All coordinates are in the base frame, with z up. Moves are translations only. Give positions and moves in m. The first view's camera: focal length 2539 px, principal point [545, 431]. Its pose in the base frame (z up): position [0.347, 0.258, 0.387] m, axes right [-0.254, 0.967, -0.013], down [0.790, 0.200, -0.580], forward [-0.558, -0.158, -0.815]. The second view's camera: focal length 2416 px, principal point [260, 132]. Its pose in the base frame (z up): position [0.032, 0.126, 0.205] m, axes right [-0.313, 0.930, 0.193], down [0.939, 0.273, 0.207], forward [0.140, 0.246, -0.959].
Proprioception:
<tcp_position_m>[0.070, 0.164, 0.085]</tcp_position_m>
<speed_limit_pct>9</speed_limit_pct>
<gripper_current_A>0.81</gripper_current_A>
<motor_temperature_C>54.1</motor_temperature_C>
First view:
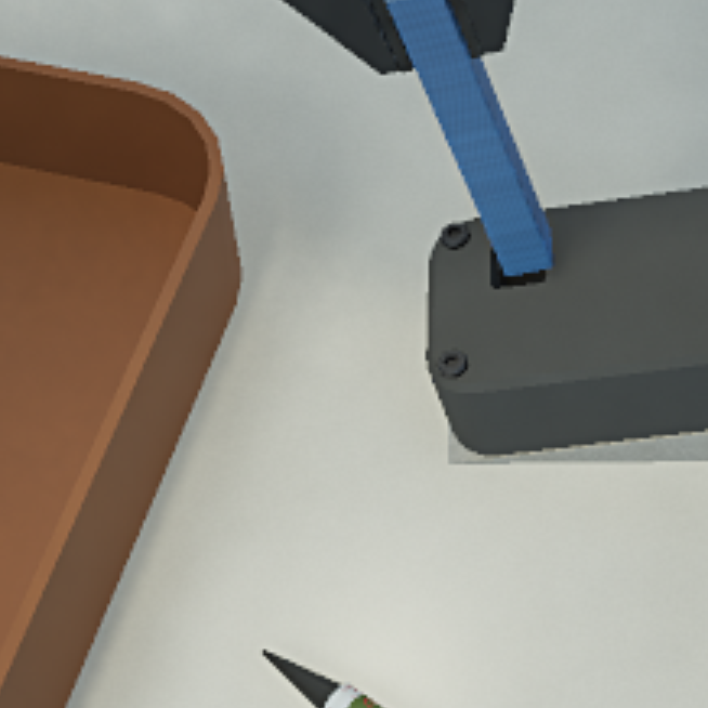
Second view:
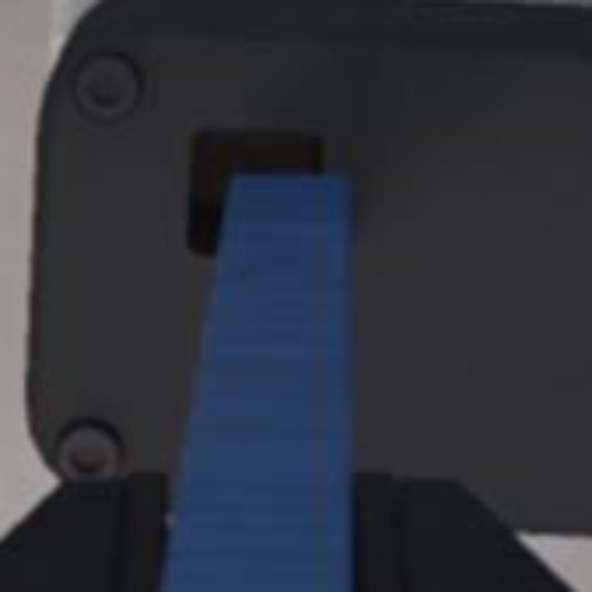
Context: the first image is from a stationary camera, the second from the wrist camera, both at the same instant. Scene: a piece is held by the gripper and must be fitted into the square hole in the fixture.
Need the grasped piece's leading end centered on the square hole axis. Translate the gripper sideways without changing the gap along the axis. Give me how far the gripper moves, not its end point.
[-0.001, -0.003, -0.001]

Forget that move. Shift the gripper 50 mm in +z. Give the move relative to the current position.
[0.000, 0.000, 0.050]
